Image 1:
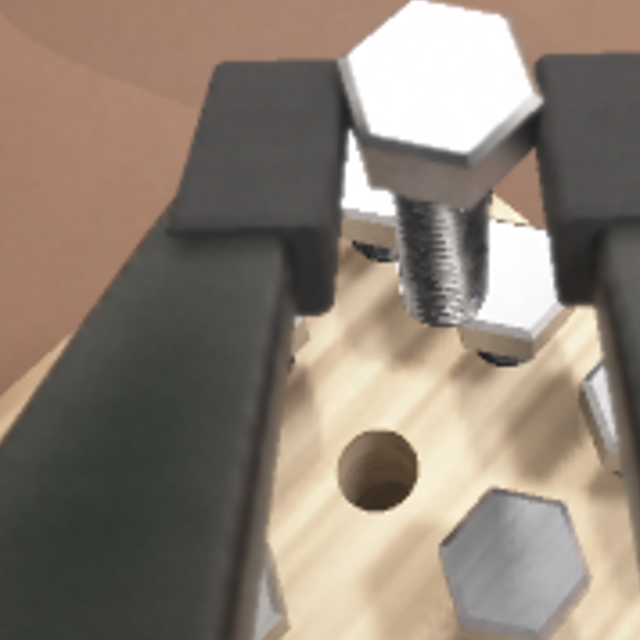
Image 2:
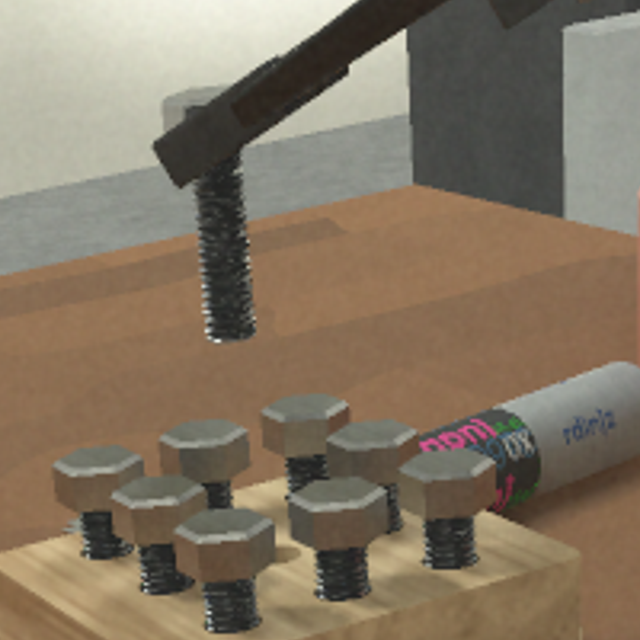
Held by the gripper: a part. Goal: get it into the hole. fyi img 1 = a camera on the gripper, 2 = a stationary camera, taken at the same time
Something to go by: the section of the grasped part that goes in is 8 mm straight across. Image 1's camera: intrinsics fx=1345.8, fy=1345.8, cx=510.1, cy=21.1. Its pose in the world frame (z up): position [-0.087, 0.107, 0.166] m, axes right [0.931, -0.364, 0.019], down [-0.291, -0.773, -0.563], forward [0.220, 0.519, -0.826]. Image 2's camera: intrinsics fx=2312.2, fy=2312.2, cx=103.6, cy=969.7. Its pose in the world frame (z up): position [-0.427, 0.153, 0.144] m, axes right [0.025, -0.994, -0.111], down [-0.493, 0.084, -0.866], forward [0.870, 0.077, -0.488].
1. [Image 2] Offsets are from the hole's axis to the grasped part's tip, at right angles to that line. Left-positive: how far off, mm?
4 mm

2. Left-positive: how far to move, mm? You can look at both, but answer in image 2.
-4 mm

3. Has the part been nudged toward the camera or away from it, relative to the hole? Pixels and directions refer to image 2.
Away from it

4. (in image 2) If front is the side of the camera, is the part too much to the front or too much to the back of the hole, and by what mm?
Too much to the back, 9 mm.
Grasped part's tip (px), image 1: (444,288)
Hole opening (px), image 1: (377,470)
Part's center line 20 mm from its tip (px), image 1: (441,182)
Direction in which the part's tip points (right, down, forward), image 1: [-0.03, 0.57, 0.82]
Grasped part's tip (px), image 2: (231,337)
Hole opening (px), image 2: (273,555)
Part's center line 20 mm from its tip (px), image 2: (219,201)
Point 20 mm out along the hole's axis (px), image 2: (264,428)
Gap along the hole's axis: 32 mm
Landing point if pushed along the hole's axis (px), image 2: (248,537)
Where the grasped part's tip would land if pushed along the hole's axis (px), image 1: (450,405)

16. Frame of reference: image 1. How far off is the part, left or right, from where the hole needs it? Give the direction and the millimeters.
9 mm right

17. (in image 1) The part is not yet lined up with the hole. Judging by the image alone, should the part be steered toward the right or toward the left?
Toward the left
